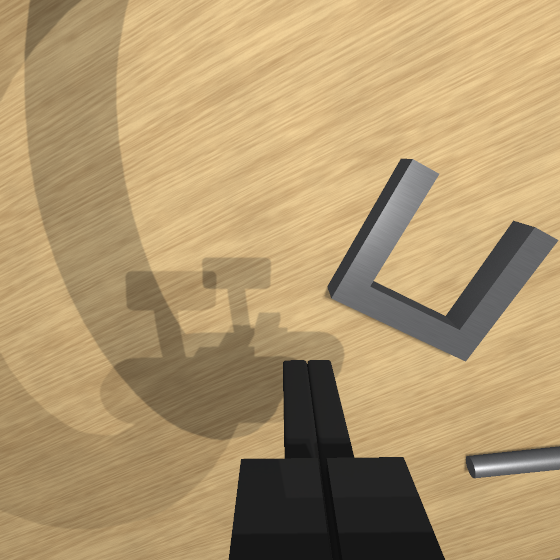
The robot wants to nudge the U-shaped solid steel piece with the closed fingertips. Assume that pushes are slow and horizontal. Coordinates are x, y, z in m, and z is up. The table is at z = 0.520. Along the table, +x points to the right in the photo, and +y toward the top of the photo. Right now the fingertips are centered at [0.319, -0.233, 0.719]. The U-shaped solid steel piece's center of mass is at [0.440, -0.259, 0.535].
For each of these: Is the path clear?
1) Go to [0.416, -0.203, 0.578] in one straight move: Yes
